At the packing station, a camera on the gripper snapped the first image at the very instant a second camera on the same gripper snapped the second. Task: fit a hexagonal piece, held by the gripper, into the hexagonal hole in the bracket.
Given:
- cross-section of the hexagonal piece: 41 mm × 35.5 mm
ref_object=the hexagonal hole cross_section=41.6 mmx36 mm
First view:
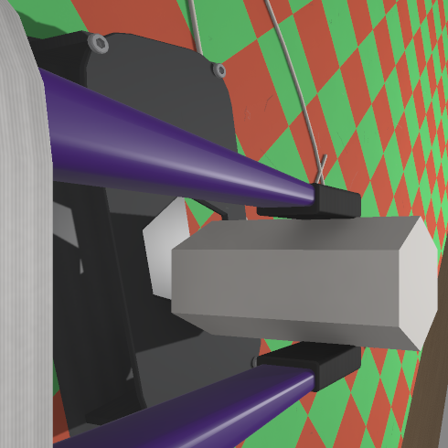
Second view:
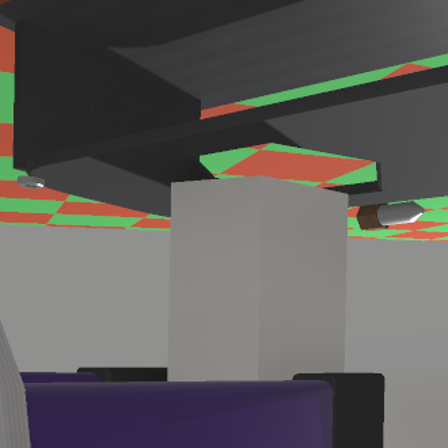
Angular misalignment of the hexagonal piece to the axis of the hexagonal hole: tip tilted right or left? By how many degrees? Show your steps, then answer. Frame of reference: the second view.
Tip at (261, 199)
30 mm back along its center line: (258, 337)
If it were straight, that would be at (258, 337)
The difference has a component of 0.0 px left
At about 4.64 px/mm, that's 0.0 / 4.64 = 0.0 mm
Its rear end leans asin(0.0 / 30) = 0° that way
Answer: 0°
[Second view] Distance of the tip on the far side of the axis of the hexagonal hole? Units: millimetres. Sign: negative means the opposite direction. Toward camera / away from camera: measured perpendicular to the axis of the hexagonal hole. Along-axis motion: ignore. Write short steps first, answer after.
The second view: tip at (261, 199), hexagonal hole at (289, 176)
The first view: tip at (212, 277), hexagonal hole at (193, 251)
Let g be the gap along the axis, d the offset away from the second view's camera, and s the offset to the right in the second view
s ≈ -5.8 mm
In the second view it looks 5.3 mm out along the axis: 0.97 g + 0.25 d + 0.01 s = 5.3
In the first view it looks 9.5 mm across the axis (down is positive): 0.47 d - 0.88 s = 9.5
Solving: g = 3.1 mm, d = 9.4 mm
Answer: +9.4
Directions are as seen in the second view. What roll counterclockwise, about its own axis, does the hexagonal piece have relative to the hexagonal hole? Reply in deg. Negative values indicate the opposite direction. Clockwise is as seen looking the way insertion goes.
-11
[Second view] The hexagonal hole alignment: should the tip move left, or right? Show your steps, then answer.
Tip at (261, 199), hexagonal hole at (289, 176)
Gap along the axis ≈ 3.1 mm
Pushed straight in, it lands at (261, 185)
Its miss has a component of 27.5 px left
Scale that way ≈ 4.76 px/mm
Offset = 27.5 / 4.76 = 5.8 mm
Answer: right
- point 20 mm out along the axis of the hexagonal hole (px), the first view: (240, 251)
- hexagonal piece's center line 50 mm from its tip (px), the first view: (334, 281)
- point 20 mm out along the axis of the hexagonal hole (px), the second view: (287, 273)
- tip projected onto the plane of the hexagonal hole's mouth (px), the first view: (205, 277)
